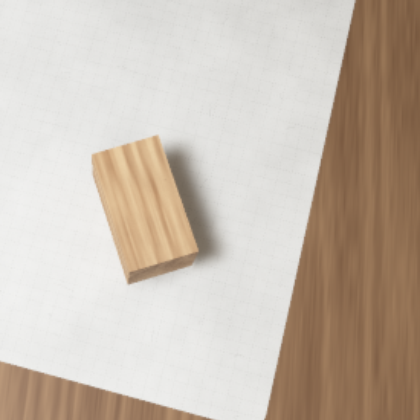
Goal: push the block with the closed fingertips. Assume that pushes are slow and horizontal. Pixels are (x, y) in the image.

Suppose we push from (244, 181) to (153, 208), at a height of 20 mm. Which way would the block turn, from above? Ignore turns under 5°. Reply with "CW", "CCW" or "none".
none
